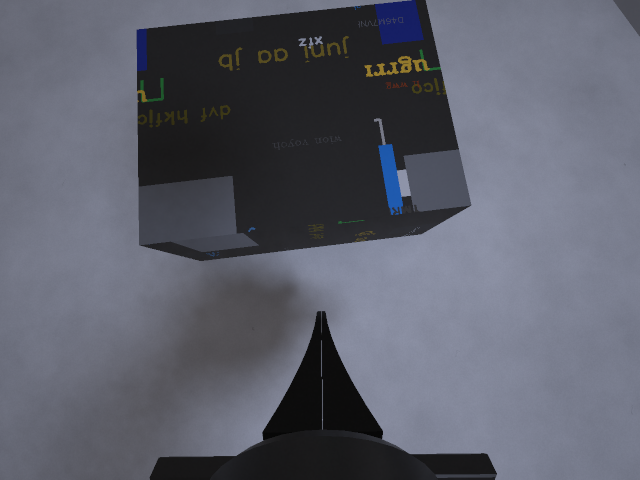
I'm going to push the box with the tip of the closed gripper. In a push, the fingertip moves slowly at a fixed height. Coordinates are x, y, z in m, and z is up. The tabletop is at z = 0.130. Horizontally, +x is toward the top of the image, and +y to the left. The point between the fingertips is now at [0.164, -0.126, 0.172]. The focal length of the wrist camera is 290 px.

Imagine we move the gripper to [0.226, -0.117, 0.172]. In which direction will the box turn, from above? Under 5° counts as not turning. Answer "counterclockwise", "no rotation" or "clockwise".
no rotation
